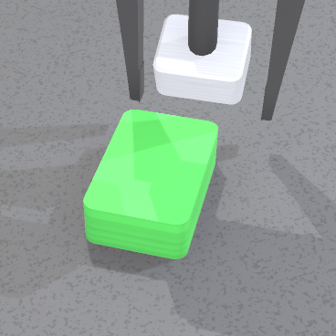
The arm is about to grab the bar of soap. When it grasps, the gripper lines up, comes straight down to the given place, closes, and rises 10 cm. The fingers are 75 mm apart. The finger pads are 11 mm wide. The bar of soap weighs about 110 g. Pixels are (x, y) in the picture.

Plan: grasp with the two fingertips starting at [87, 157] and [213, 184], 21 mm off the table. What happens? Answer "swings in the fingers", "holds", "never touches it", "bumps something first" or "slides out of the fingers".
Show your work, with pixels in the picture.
Way in: clear.
The fingers overlap it by 6 mm from their tips.
Width at the pads: 58 mm
Once gripped, the pads press on it head-on.
Weight: about 110 g
Center of mass: [153, 180], 1 mm horizontally from the middle of where it's gripped
The pads can hold that.
Answer: holds
